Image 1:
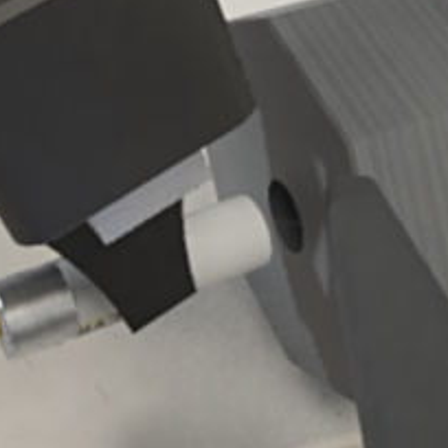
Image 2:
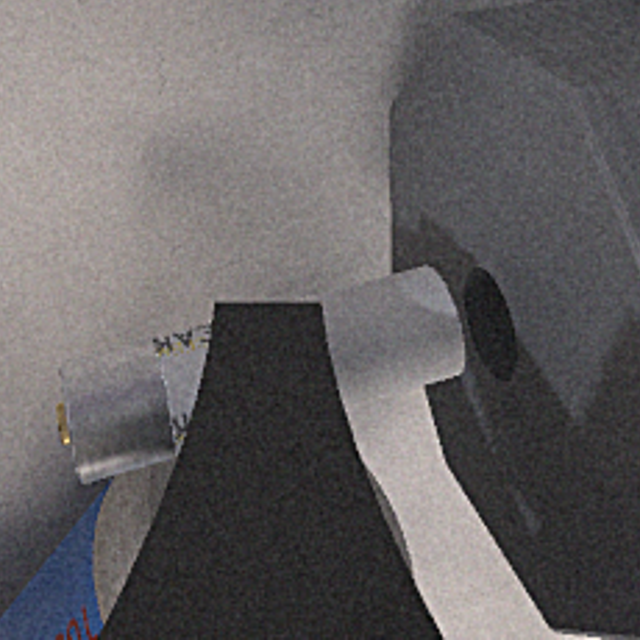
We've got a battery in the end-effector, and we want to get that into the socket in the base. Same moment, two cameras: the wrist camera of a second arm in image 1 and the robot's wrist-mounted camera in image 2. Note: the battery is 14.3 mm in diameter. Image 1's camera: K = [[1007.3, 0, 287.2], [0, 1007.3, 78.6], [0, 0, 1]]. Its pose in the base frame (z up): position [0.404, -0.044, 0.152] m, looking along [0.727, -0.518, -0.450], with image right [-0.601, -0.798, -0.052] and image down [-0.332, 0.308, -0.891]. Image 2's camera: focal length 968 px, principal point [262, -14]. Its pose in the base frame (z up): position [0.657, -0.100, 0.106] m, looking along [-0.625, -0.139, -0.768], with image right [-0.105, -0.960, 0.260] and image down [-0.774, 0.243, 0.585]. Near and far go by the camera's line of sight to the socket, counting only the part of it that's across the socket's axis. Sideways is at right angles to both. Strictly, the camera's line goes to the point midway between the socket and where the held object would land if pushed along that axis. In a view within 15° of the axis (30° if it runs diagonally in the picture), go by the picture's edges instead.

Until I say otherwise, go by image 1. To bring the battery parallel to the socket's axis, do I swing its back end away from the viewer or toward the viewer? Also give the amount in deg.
3.8° away
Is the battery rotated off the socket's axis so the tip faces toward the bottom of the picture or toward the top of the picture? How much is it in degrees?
1.1° up
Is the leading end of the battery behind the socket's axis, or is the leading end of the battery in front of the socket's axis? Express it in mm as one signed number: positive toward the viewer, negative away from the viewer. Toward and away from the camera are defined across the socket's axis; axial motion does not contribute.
-2
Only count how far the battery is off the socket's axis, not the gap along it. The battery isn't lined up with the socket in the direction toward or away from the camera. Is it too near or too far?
Too far
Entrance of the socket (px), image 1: [285, 216]
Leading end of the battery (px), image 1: [253, 229]
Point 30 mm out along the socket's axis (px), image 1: [138, 266]
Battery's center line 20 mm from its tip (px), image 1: [159, 264]
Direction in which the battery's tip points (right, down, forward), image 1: [0.86, -0.25, 0.45]
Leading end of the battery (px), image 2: [443, 318]
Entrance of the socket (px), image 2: [489, 323]
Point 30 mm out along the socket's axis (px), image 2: [276, 369]
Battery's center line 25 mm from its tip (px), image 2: [264, 368]
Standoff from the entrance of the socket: 6 mm
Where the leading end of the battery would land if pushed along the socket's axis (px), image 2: [486, 309]
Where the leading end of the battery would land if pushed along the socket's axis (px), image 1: [283, 219]
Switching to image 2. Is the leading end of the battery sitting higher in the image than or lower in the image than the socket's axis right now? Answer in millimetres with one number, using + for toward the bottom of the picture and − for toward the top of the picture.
-2
